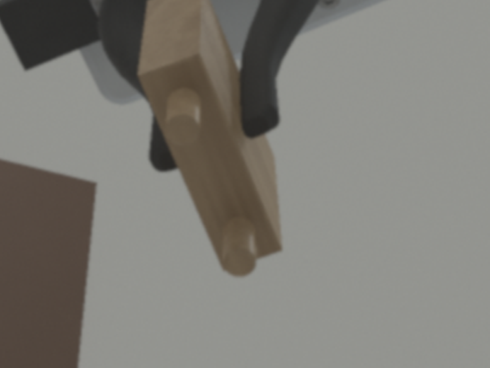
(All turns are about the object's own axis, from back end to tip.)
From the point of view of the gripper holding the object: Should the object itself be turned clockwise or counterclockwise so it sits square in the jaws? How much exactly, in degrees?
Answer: Clockwise, 2.2°
